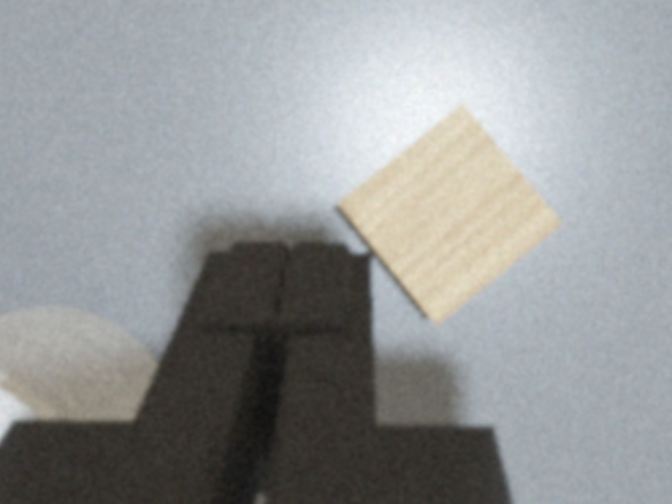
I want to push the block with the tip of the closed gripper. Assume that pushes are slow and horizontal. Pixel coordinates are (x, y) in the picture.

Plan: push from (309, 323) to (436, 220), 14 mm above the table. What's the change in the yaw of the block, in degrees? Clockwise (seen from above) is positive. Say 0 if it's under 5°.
0
